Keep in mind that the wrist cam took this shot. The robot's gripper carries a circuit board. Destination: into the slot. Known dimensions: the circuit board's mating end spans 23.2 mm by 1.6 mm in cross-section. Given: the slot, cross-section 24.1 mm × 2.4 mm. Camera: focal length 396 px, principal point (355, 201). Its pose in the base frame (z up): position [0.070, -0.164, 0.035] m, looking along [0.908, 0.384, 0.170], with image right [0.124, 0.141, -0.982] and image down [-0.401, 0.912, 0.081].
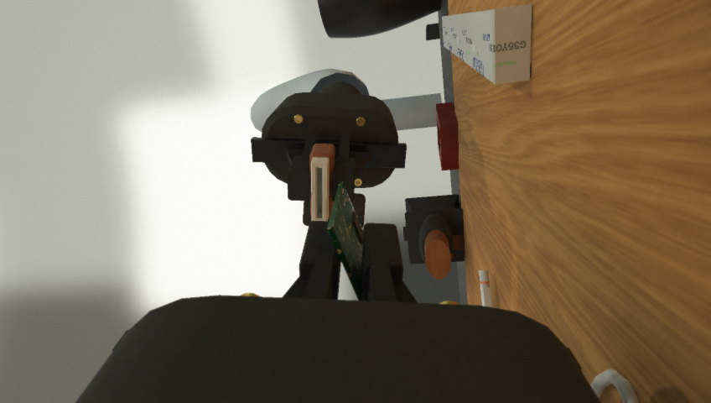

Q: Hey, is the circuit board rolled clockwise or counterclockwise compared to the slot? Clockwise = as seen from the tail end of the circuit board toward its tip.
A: Counterclockwise
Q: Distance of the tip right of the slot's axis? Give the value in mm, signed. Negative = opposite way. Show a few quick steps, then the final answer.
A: Tip at (351, 208), slot at (319, 194)
Gap along the axis ≈ 12.0 mm
Pushed straight in, it lands at (352, 196)
Its miss has a component of 32.8 px right
Scale that way ≈ 2.3 px/mm
Offset = 32.8 / 2.3 = 14.3 mm
So: 14.3
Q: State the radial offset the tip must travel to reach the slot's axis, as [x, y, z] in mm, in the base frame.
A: [-1.6, -2.8, 13.9]
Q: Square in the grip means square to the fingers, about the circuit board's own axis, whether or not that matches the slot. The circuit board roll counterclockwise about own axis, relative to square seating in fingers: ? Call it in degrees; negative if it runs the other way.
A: 24
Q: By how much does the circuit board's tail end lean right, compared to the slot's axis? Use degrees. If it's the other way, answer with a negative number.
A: -1
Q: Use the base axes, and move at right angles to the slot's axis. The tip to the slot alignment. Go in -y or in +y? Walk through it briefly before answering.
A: Move right ≈ -14.2 mm, along [0.11, 0.29, -0.95]
Move away from the camera ≈ 1.4 mm, along [0.01, 0.96, 0.29]
y: -14.2 × 0.29 + 1.4 × 0.96 = -2.8 mm
So: -y
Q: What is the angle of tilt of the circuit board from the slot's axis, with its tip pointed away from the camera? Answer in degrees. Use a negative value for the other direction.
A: 12
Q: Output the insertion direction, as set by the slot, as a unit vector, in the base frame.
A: [0.99, -0.04, 0.10]
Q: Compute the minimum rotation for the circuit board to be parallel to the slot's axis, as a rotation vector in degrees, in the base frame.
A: [1, 2, -11]
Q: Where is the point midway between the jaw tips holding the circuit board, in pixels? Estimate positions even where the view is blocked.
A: (352, 241)
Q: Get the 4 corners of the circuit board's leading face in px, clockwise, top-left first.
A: (338, 183), (342, 181), (364, 232), (360, 234)
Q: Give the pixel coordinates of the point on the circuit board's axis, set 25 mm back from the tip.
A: (350, 226)
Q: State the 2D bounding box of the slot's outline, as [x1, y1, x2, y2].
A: [316, 168, 322, 218]
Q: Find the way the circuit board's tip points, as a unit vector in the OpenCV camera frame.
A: [0.01, -0.24, 0.97]
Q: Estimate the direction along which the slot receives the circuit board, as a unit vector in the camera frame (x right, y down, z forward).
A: [0.01, -0.43, 0.90]
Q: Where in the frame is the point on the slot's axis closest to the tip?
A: (316, 206)
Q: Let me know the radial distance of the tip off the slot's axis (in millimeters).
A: 14.3 mm
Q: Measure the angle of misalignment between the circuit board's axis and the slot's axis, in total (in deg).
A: 12°
